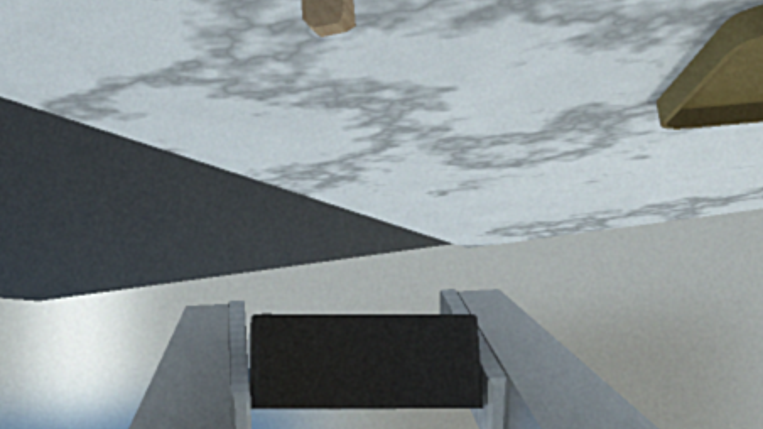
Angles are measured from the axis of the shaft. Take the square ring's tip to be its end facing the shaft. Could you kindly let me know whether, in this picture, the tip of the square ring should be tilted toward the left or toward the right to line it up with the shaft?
The tip should be tilted toward the left.

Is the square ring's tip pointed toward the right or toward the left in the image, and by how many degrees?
Toward the right, 3°
